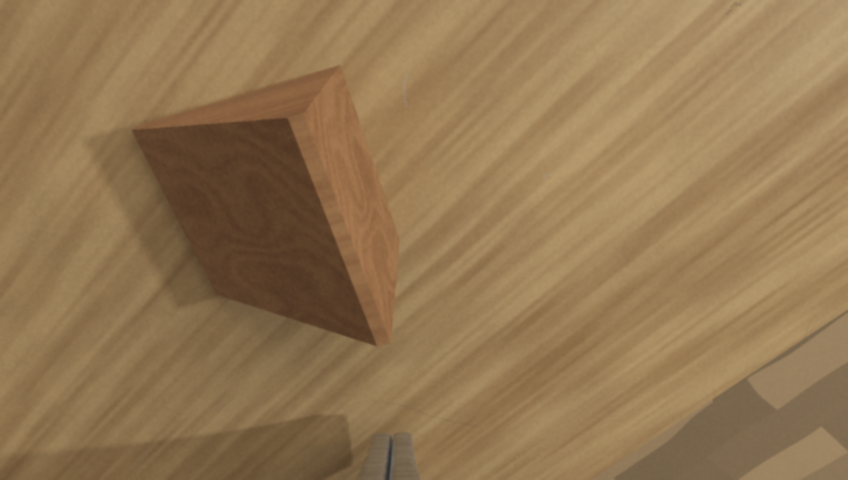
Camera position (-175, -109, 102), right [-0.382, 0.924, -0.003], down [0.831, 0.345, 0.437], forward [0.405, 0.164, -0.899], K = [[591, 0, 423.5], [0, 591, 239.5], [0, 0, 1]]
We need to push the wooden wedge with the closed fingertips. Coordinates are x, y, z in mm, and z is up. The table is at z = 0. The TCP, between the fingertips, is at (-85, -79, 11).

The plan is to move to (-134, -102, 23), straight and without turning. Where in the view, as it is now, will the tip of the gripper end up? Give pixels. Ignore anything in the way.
(366, 252)

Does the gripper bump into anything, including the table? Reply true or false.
true
